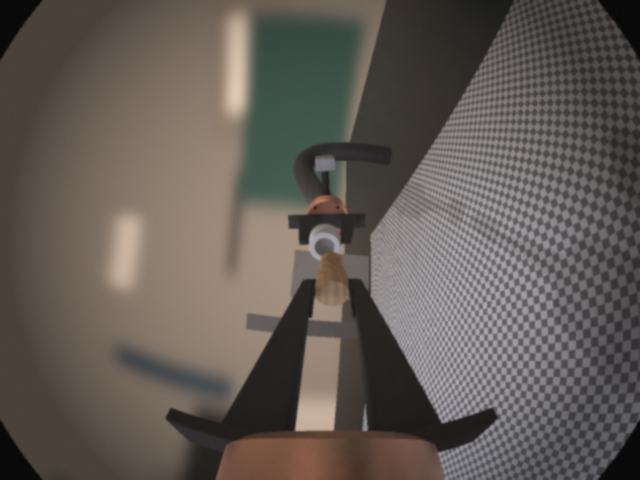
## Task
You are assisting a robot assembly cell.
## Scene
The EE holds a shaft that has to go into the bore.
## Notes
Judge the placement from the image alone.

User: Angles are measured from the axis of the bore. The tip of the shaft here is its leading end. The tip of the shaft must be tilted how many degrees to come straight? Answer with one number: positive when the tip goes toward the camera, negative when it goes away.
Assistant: -5°

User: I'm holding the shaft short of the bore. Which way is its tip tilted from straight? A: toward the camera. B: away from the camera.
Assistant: A

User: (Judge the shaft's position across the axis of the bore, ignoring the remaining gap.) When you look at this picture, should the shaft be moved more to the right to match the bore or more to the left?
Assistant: left
